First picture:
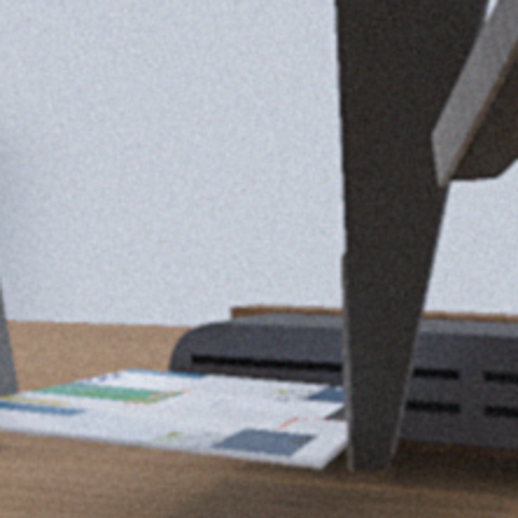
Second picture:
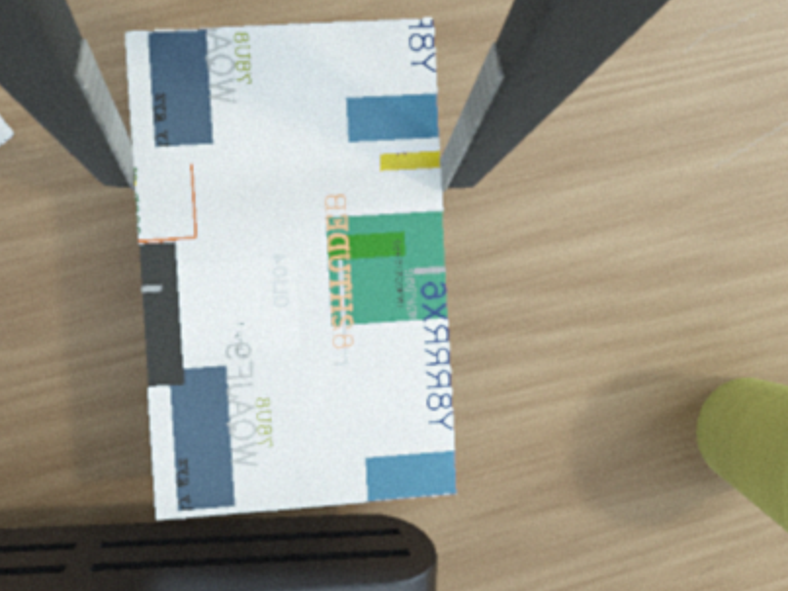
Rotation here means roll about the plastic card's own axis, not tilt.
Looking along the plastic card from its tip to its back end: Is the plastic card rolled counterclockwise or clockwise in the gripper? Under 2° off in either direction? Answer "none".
Clockwise

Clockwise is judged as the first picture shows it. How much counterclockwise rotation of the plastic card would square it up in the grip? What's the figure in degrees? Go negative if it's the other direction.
-3
